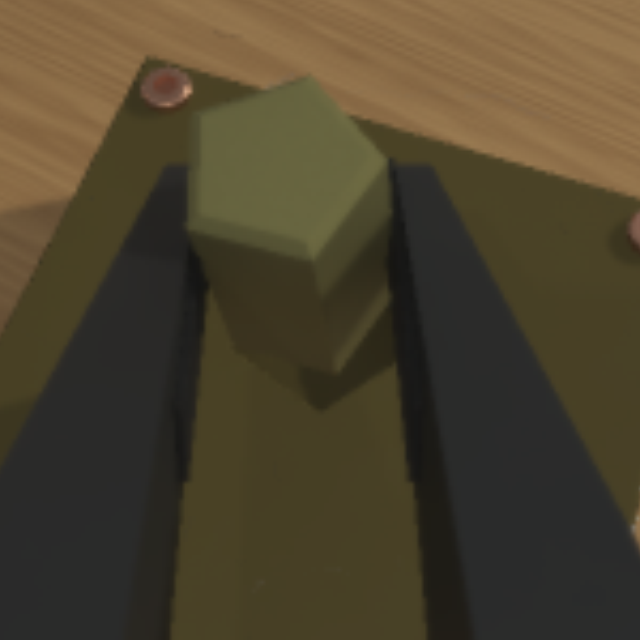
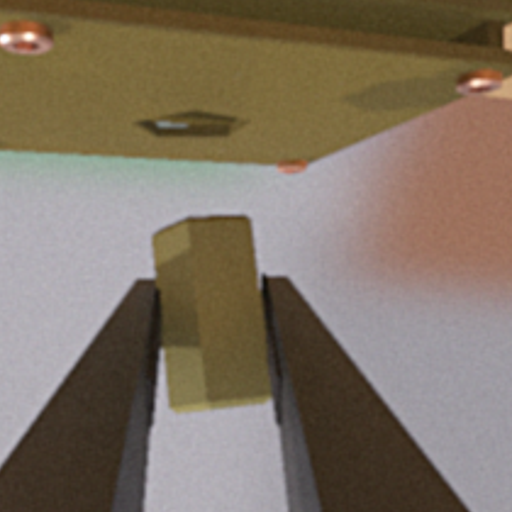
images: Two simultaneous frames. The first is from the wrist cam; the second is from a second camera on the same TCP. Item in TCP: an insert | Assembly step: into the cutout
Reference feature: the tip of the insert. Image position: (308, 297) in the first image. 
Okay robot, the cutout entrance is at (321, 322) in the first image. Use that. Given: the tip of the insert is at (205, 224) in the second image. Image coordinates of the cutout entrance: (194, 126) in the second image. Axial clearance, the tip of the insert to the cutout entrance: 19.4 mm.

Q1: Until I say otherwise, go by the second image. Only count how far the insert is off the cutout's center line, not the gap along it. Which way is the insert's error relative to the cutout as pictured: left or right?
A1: Right

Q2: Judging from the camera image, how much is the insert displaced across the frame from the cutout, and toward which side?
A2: 1.7 mm toward the right

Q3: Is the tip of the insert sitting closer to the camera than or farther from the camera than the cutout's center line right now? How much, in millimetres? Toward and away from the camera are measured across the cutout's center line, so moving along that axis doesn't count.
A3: 6.2 mm closer

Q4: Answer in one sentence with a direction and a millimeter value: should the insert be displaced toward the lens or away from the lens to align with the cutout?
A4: It should be displaced 6.2 mm away from the lens.

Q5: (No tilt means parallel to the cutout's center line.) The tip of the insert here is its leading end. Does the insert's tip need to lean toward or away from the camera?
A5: It needs to lean toward the camera.

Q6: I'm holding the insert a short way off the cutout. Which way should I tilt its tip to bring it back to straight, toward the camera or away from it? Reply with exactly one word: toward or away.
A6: toward

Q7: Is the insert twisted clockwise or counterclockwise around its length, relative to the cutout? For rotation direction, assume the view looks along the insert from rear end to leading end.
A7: Counterclockwise

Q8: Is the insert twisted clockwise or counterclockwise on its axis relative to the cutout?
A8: Counterclockwise

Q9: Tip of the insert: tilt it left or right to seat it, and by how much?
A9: Right by 5°
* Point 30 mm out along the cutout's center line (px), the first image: (325, 201)
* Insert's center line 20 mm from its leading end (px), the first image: (290, 222)
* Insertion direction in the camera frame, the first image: [0.00, 0.56, 0.83]
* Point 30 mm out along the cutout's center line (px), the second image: (197, 284)
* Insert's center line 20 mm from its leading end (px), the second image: (217, 333)
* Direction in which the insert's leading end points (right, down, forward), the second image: [-0.11, -0.99, 0.13]
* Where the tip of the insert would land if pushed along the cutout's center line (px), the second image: (203, 118)
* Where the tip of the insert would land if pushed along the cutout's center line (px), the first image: (307, 367)

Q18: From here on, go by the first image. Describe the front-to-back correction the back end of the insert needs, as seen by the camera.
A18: Leaning away from the camera

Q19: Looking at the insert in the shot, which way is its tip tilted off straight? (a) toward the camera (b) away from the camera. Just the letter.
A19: b

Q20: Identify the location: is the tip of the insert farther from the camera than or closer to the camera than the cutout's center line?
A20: Closer

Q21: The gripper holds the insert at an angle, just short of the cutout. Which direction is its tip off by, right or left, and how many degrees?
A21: Right, 5 degrees

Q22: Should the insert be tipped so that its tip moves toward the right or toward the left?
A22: Its tip should move toward the left.
